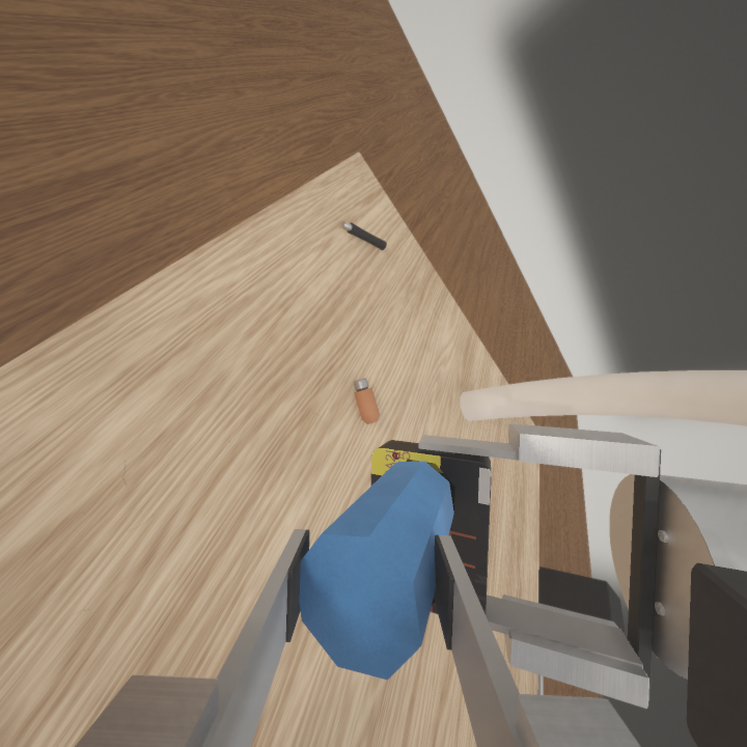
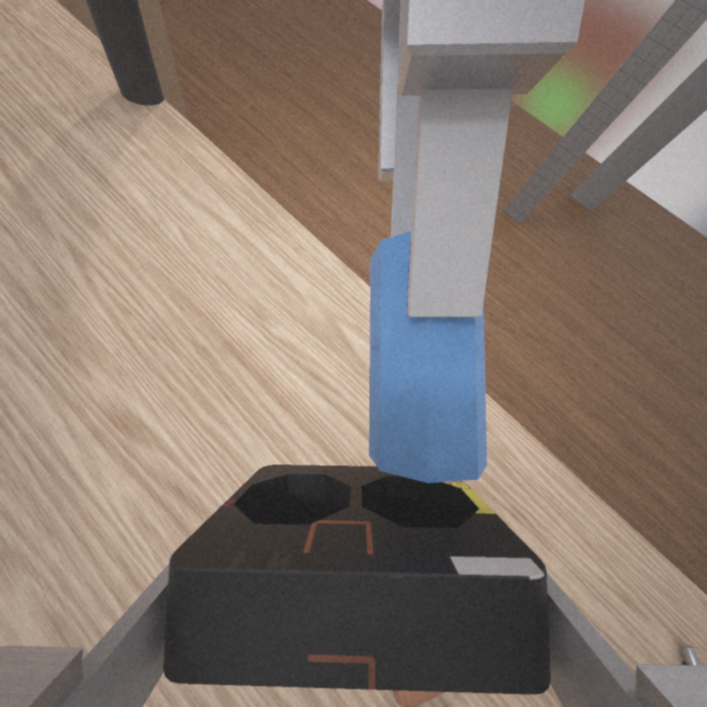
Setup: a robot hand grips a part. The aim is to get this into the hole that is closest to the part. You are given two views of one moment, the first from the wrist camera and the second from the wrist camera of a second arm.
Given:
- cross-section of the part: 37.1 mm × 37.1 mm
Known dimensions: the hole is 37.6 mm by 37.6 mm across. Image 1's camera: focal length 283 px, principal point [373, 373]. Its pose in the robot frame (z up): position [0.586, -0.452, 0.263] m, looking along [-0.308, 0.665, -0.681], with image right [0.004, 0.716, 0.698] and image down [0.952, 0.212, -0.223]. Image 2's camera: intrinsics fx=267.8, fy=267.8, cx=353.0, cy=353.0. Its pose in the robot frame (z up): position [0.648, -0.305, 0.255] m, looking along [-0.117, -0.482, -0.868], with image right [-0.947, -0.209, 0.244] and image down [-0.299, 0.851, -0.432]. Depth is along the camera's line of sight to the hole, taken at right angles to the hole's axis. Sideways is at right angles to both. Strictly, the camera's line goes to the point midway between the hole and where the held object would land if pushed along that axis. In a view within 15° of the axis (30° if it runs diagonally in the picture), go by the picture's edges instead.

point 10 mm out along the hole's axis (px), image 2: [415, 467]
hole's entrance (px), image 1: [420, 494]

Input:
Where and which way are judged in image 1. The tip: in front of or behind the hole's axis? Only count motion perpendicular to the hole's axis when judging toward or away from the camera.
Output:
in front
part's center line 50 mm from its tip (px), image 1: [382, 552]
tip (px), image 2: [425, 460]
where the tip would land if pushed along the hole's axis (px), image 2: [425, 496]
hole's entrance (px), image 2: [415, 496]
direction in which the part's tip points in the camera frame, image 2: [-0.01, 1.00, -0.07]
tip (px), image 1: [415, 497]

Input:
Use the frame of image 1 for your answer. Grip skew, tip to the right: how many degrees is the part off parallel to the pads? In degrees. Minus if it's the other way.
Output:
+21
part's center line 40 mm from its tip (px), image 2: [424, 346]
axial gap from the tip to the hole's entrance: 12.5 mm
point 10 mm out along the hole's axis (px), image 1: [416, 501]
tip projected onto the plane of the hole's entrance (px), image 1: [420, 488]
